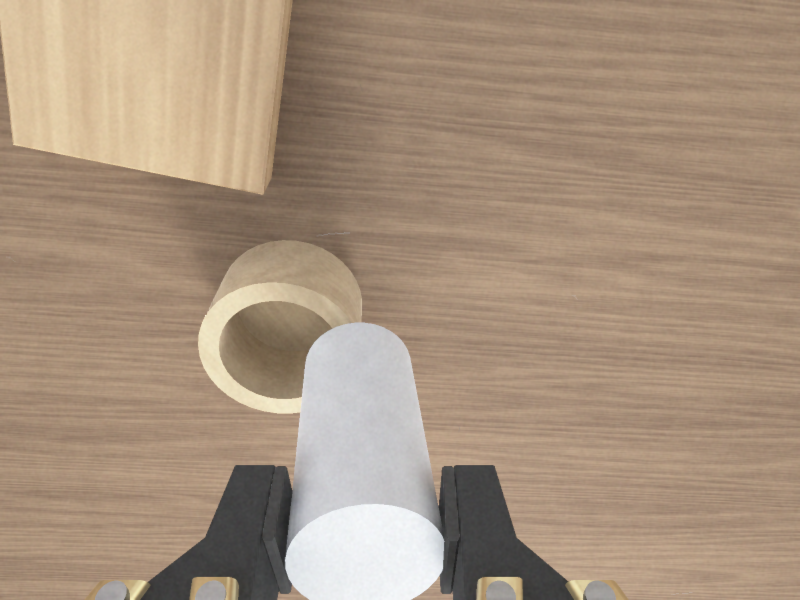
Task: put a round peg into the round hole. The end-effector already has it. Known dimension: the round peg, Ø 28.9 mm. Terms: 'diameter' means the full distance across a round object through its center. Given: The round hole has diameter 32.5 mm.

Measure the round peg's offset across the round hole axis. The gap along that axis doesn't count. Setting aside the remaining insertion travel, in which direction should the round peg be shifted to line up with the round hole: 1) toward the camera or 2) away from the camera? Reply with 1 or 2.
1

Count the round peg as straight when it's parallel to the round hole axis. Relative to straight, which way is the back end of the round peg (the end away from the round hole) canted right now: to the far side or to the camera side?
Camera side

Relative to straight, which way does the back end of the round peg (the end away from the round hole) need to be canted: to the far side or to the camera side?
Far side

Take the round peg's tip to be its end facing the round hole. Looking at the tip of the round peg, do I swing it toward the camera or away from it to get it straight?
Toward

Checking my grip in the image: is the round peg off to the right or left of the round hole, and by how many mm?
Right, 21 mm

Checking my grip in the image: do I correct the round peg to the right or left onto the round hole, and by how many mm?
Left, 21 mm

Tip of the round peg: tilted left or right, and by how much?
Left by 2°

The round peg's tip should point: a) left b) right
b

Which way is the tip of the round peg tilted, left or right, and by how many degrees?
Left, 2 degrees
